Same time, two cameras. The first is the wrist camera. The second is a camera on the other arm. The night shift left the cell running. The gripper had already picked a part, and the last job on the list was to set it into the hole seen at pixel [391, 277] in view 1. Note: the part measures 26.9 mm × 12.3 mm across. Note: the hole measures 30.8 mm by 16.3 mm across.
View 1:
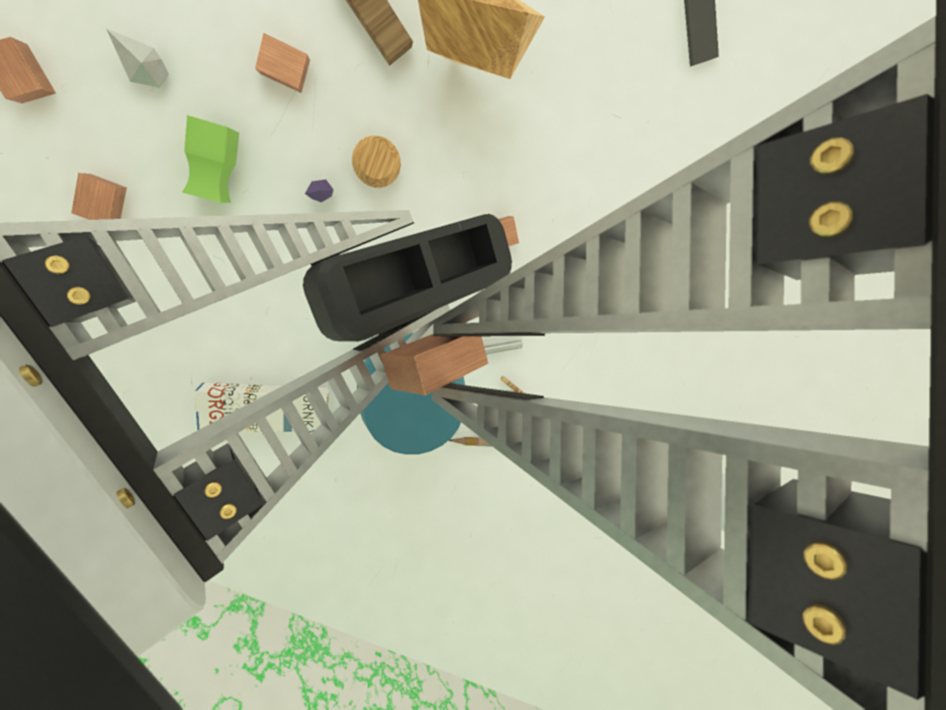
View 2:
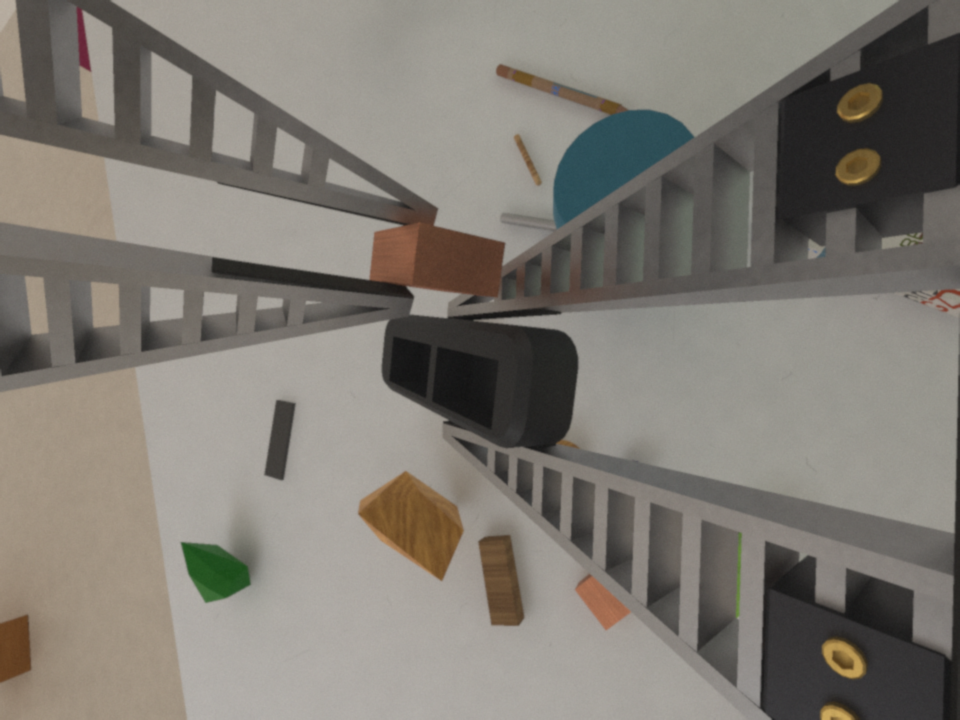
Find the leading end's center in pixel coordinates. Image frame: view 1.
(417, 358)
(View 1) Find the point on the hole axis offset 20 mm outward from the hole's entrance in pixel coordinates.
(424, 270)
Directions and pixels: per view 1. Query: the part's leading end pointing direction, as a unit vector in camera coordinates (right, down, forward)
[-0.63, -0.01, 0.78]
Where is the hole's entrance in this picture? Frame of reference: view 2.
(461, 383)
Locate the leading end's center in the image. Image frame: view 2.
(471, 269)
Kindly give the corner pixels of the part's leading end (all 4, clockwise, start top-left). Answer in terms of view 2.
(448, 247), (506, 242), (498, 297), (443, 291)
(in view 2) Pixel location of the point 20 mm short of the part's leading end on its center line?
(396, 256)
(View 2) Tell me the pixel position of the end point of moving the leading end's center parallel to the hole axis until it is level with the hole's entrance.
(476, 270)
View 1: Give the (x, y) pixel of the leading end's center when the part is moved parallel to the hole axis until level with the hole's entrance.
(415, 357)
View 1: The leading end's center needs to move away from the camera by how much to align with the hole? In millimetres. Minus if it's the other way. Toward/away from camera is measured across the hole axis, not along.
-7
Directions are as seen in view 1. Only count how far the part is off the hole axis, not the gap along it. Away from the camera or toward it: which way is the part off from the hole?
away
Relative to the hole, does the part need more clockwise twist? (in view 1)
No.
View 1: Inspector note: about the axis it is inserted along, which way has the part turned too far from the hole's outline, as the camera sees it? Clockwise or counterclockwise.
clockwise
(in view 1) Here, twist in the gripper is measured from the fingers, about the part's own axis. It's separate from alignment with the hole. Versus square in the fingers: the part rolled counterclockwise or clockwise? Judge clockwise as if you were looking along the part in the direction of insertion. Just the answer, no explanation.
Counterclockwise
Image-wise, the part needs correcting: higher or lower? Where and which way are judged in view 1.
Higher
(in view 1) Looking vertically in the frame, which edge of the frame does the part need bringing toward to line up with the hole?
The top edge
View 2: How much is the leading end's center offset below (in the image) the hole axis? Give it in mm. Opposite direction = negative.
-29
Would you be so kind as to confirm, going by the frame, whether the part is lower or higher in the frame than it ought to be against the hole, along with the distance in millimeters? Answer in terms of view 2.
Higher, 29 mm
